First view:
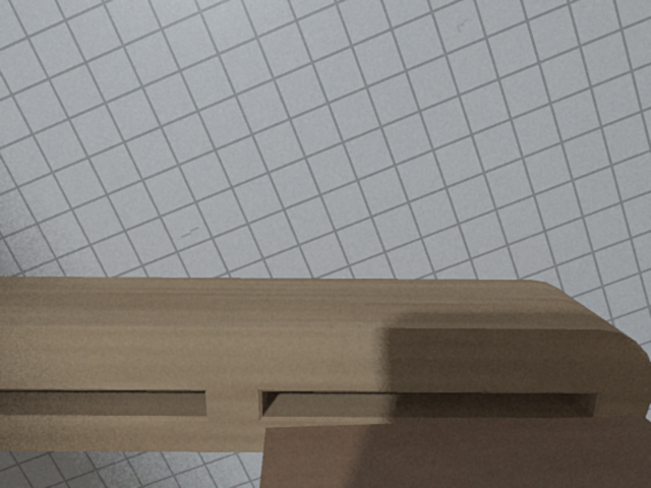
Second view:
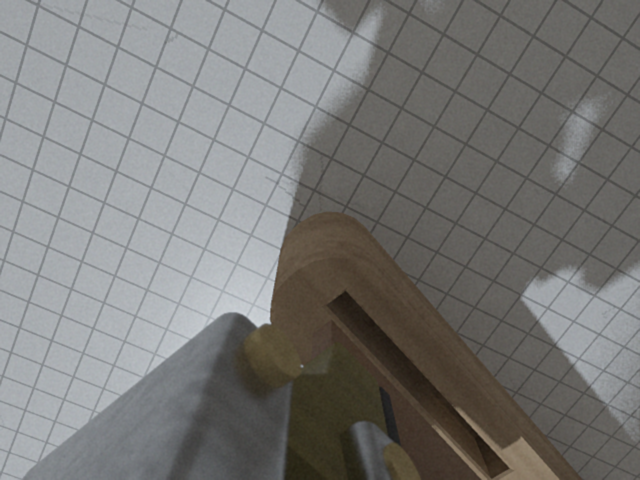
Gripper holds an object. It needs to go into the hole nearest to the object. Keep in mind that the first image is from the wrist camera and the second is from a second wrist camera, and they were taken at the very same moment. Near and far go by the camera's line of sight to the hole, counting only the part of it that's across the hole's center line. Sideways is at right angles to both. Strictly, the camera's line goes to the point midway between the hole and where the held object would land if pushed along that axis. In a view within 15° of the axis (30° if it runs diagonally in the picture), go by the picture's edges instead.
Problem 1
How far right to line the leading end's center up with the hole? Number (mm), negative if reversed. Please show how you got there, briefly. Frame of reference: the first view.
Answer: Leading end at [457, 433], hole at [429, 406]
Gap along the axis ≈ 11.8 mm
Pushed straight in, it lands at [441, 396]
Its miss has a component of 14.8 px right
Scale that way ≈ 5.22 px/mm
Offset = 14.8 / 5.22 = 2.8 mm
=> -2.8
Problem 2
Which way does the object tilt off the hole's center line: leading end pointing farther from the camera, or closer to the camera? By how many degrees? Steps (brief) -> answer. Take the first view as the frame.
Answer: Leading end at [457, 433]
10 mm back along its center line: [478, 474]
If it were straight, that would be at [474, 473]
The difference has a component of 1.6 px farther from the camera
At about 5.8 px/mm, that's 1.6 / 5.8 = 0.3 mm
Its tail end leans asin(0.3 / 10) = 2° that way, so its leading end points closer to the camera
=> 2° closer
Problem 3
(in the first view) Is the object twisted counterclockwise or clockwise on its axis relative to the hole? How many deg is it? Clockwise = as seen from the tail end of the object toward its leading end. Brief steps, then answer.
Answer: Across its leading end, its midline runs from [266, 439] to [640, 427]
Matched to the hole, that would run from [266, 438] to [640, 428]
So it's rolled about 0°
=> 0°
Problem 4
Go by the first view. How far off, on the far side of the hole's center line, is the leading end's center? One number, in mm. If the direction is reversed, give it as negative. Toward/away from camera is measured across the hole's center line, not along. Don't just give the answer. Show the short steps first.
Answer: The first view: leading end at [457, 433], hole at [429, 406]
The second view: leading end at [422, 432], hole at [425, 394]
Let g be the gap along the axis, d the offset away from the first view's camera, and s the offset to the right in the first view
s ≈ 2.8 mm
In the first view it looks 5.3 mm out along the axis: 0.55 g + 0.84 d - 0.02 s = 5.3
In the second view it looks 6.8 mm out along the axis: 0.65 g - 0.53 d - 0.55 s = 6.8
Solving: g = 11.8 mm, d = -1.3 mm
=> -1.3
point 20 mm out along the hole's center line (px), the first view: [456, 478]
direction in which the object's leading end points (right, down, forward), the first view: [-0.05, -0.23, 0.97]
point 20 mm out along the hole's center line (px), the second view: [448, 463]
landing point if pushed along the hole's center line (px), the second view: [411, 394]
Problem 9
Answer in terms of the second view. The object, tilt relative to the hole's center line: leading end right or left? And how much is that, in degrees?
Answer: 1° right
